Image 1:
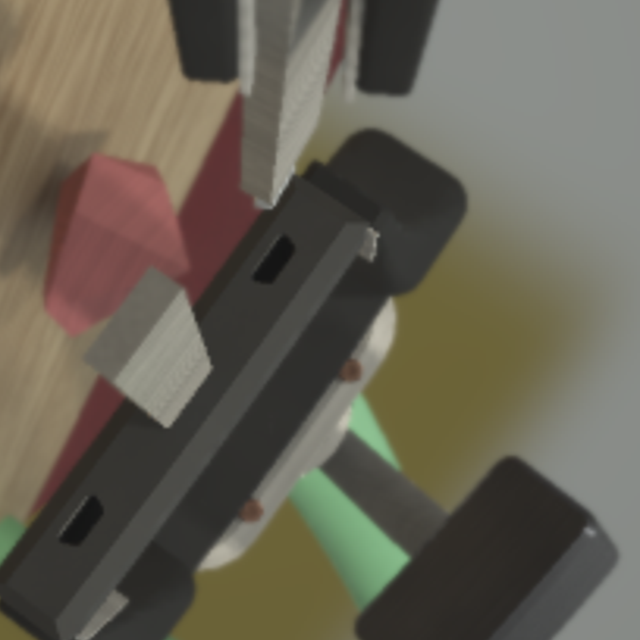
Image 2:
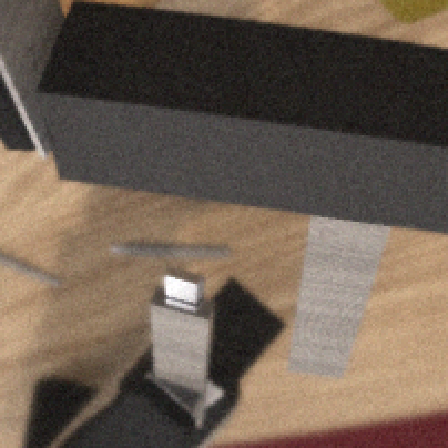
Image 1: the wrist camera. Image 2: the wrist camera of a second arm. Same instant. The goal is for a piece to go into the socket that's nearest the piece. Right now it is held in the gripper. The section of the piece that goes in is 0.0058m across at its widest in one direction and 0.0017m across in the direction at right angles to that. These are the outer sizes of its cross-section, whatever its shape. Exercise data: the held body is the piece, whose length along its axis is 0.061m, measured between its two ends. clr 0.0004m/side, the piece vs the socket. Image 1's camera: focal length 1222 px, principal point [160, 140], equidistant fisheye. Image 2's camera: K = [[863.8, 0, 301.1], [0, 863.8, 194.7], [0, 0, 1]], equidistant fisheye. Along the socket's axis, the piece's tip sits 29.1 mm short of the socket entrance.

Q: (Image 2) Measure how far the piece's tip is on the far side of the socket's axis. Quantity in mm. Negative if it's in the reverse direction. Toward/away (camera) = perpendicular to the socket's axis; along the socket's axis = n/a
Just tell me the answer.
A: +1.0
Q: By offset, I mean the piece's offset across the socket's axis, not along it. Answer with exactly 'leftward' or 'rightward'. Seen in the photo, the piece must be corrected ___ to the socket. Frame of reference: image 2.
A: rightward
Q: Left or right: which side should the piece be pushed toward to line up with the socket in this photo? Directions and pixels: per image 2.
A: right
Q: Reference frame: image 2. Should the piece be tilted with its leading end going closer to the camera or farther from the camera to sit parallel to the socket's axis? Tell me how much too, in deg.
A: farther, 1°
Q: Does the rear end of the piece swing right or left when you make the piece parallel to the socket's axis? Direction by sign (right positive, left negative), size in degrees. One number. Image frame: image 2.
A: +3
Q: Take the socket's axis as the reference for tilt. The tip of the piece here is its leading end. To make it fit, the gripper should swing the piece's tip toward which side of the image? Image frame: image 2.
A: Left
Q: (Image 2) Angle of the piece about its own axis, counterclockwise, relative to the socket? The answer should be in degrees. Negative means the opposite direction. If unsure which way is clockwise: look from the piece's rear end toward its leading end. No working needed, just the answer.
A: +6
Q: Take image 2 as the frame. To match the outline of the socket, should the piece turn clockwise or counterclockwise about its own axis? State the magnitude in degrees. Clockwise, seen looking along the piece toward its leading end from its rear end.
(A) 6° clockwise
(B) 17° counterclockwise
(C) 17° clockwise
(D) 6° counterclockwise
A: A
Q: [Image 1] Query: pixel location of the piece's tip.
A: [275, 186]
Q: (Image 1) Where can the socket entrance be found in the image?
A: [274, 260]
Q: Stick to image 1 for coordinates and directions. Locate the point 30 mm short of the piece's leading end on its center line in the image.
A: [291, 59]
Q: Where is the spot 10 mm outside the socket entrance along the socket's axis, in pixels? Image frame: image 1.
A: [275, 242]
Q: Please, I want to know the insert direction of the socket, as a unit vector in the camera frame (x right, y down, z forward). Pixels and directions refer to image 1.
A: [0.08, 0.30, 0.95]
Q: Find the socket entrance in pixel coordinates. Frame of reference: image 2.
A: [178, 153]
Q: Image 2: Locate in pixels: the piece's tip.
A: [182, 275]
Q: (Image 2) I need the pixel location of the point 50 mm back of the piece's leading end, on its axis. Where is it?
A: [181, 397]
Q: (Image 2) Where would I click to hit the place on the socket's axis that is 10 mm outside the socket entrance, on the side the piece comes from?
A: [182, 204]
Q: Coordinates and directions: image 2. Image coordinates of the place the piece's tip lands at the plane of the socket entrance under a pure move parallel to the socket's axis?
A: [170, 146]
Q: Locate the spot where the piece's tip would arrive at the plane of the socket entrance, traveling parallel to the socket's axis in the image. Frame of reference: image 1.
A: [273, 250]
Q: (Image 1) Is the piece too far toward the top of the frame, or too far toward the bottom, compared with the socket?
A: Too far toward the top
